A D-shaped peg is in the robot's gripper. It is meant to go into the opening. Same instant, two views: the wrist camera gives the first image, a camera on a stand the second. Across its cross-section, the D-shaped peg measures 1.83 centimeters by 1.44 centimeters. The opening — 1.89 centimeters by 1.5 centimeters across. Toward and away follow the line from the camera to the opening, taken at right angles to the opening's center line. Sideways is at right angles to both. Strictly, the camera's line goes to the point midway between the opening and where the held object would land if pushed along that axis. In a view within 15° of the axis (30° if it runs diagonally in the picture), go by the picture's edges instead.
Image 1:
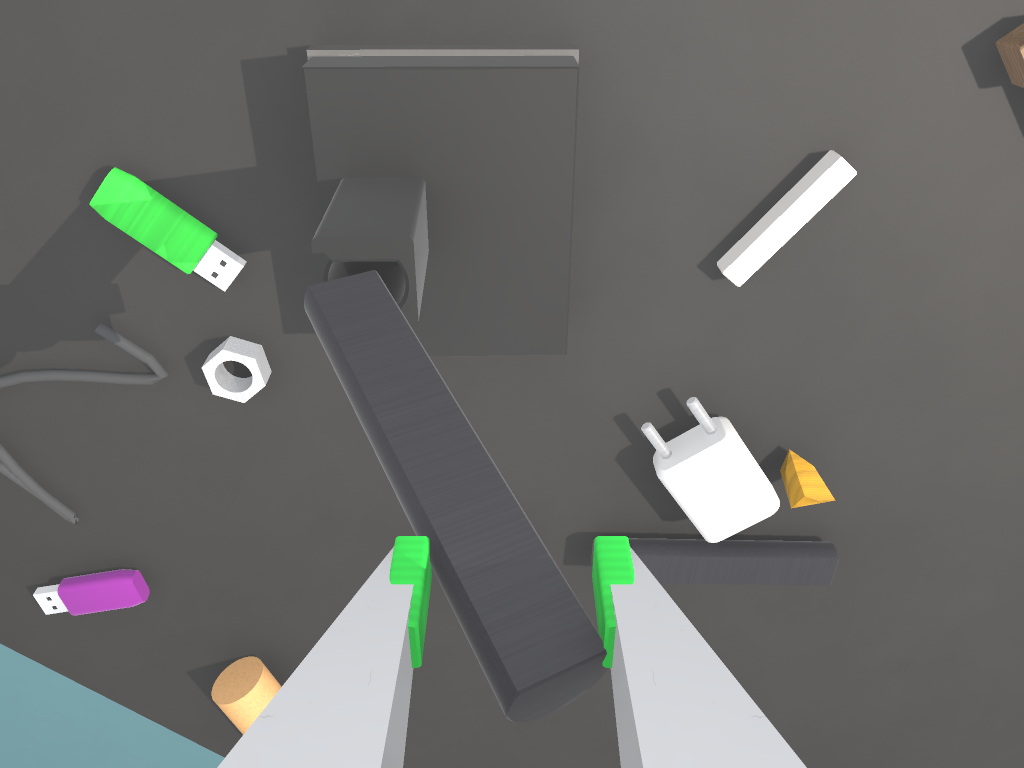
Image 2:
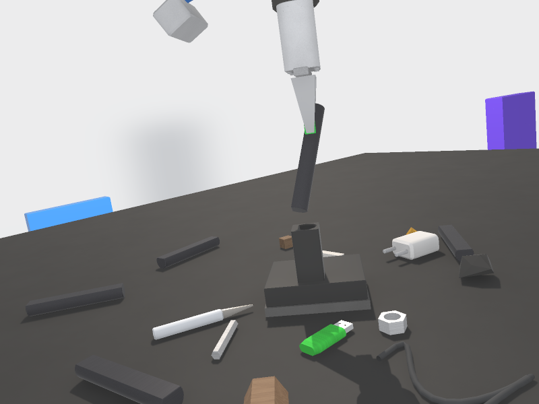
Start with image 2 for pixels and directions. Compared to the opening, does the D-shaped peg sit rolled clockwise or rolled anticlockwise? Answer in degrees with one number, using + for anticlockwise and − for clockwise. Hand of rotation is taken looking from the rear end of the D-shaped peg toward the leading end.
0.2
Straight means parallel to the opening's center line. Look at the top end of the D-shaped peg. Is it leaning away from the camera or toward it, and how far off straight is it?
Away from the camera, 24.7 degrees
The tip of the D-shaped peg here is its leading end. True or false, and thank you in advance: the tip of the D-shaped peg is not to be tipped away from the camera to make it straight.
False
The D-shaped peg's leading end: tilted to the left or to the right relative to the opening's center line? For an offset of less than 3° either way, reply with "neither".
left
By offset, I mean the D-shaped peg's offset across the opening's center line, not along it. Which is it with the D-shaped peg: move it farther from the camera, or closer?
Move it farther from the camera, 2.2 mm.
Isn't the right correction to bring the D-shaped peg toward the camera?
No
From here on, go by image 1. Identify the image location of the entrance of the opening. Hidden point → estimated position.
[366, 284]
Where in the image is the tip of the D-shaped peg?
[343, 295]
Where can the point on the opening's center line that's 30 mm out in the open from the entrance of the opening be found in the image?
[349, 342]
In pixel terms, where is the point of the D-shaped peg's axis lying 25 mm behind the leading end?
[383, 367]
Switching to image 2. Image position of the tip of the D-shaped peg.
[297, 210]
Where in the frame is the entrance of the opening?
[305, 226]
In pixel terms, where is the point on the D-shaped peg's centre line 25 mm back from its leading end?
[301, 183]
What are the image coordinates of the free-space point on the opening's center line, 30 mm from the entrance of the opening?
[301, 194]
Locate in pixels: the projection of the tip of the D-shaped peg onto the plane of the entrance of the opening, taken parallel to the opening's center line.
[299, 228]
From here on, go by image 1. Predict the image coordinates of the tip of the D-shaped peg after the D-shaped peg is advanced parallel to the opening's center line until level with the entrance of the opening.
[353, 265]
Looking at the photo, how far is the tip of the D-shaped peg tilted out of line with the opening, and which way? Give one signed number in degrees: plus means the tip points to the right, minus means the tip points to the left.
-29.0°
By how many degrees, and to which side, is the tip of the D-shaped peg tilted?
29.0° to the left
